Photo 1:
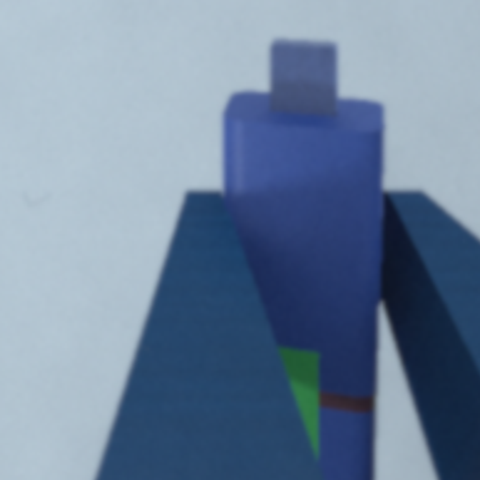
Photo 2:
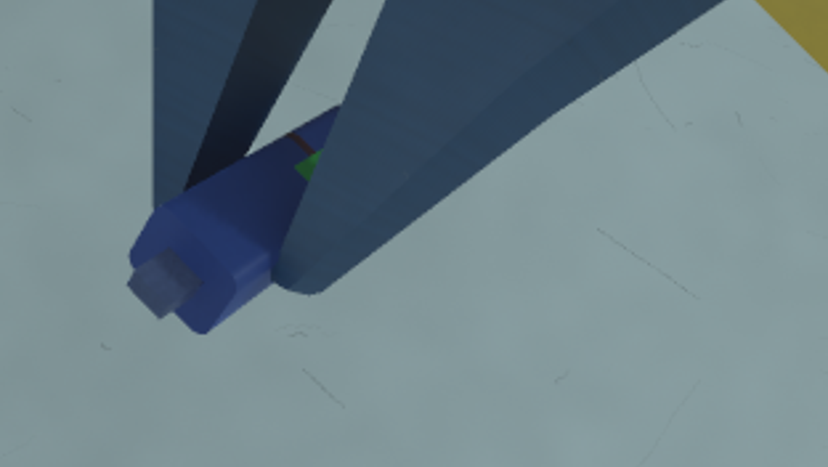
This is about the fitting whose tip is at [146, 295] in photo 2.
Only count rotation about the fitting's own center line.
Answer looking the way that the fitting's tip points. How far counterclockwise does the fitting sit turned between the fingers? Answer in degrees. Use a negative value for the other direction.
23
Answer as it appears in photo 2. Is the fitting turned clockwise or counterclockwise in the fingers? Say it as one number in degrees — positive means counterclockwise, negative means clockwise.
-23
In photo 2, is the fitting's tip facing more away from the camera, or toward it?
toward
